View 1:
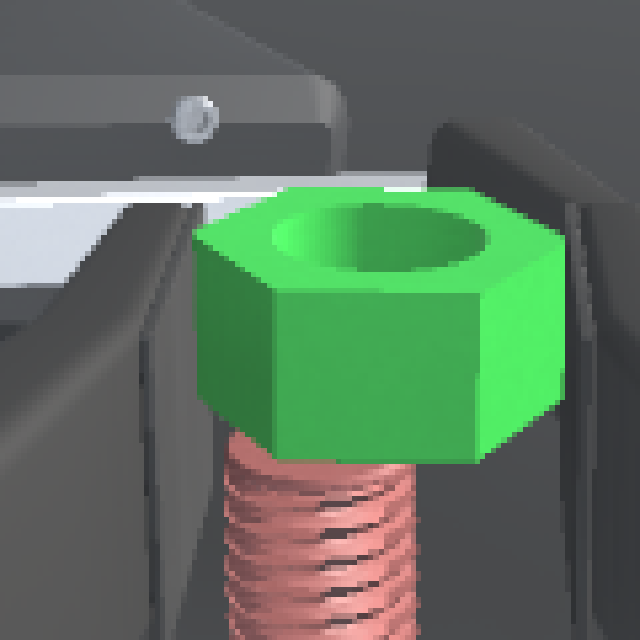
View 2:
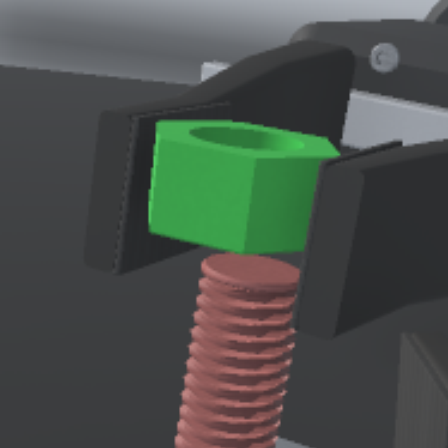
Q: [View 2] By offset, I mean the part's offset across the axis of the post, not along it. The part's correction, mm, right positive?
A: 2.8 mm

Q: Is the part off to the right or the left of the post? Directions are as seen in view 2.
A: It's off to the left.

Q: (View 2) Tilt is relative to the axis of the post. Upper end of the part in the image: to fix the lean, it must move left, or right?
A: right

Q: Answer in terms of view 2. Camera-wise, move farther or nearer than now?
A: Nearer

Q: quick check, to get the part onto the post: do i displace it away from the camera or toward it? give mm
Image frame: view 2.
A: toward the camera, 2.6 mm
